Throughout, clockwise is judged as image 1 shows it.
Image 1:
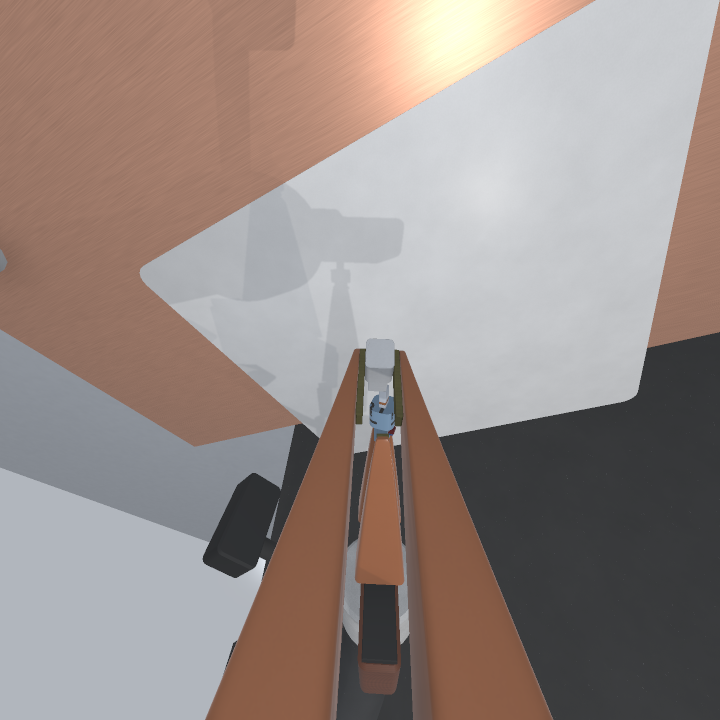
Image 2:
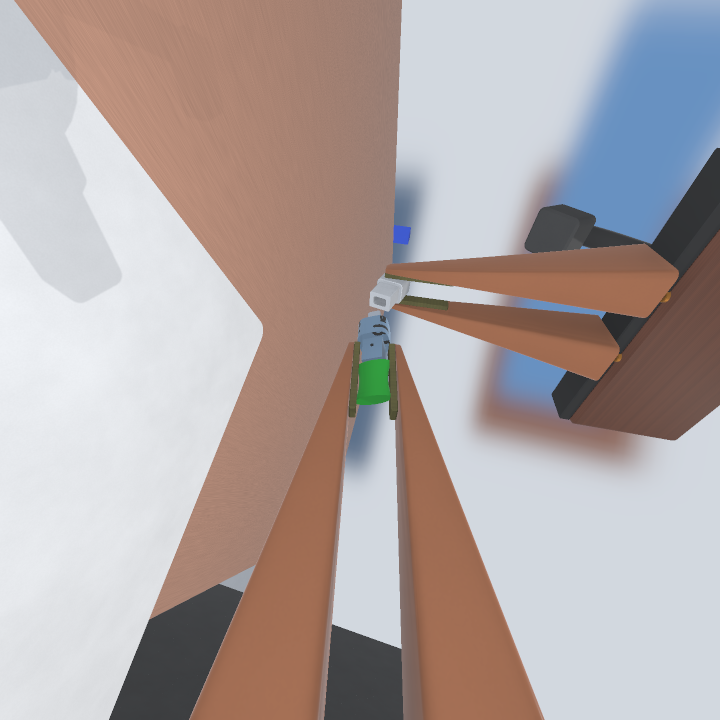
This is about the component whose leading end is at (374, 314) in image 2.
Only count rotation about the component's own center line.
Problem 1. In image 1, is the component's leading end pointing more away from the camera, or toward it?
toward
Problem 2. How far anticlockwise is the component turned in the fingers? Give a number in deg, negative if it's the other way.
-18.1
